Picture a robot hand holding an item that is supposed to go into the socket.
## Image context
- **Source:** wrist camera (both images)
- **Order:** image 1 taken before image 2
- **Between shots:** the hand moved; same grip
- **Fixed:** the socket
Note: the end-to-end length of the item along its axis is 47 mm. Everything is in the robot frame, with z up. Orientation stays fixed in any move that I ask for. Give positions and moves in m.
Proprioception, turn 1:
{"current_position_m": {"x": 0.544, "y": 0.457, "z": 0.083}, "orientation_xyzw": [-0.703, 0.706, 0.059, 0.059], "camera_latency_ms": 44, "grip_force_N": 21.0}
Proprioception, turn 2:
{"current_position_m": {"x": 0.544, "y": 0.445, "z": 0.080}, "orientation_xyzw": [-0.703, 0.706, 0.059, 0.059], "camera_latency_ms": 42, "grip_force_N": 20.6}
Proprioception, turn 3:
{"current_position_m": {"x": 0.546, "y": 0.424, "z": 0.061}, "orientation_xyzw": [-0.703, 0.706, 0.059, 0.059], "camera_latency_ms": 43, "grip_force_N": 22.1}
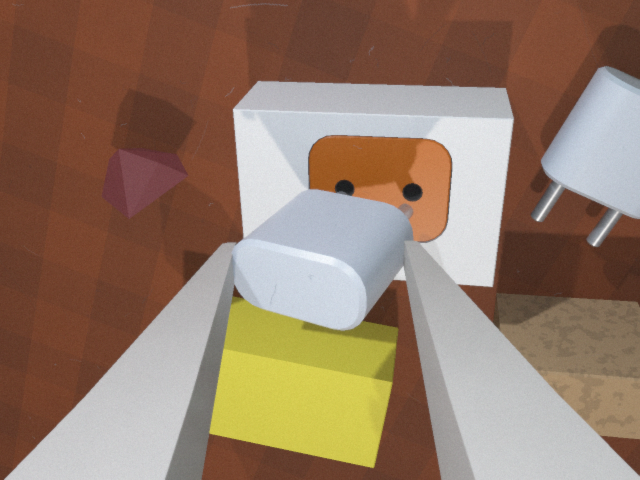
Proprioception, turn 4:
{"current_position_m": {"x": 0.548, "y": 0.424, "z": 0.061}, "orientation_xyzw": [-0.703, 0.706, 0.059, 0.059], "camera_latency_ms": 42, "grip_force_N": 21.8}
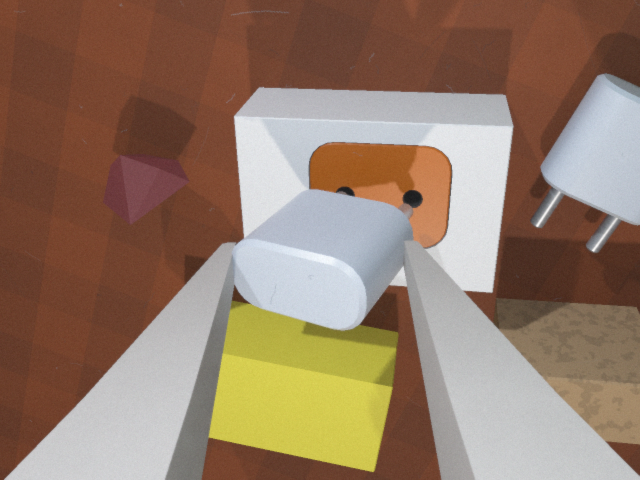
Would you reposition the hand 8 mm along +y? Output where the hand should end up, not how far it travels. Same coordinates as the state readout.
{"x": 0.548, "y": 0.432, "z": 0.061}

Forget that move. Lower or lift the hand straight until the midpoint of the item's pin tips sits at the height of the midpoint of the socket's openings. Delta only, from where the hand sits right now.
{"x": 0.000, "y": 0.000, "z": -0.003}
